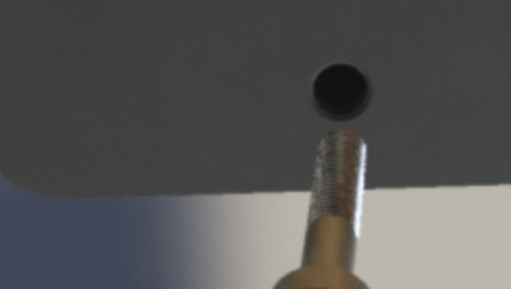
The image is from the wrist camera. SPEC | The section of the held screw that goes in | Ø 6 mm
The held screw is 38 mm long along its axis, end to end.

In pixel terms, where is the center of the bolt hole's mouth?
(340, 91)
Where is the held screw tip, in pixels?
(342, 150)
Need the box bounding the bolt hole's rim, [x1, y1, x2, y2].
[312, 65, 367, 116]
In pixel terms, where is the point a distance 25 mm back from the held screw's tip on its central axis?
(328, 263)
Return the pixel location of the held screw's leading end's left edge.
(318, 150)
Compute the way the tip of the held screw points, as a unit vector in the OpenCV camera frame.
[0.11, -0.60, 0.79]
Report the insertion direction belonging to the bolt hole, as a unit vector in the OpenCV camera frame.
[0.03, -0.55, 0.84]
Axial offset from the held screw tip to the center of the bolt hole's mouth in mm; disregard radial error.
22.1 mm
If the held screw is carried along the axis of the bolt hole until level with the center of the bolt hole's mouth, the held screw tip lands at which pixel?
(339, 81)
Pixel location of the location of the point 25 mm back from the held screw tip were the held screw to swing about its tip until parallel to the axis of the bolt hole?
(345, 248)
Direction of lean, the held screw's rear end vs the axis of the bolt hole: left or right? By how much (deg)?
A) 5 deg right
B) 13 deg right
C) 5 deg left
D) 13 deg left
C
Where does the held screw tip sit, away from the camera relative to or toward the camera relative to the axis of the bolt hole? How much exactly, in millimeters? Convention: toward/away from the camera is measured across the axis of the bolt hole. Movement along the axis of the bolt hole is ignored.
Toward, 1.4 mm
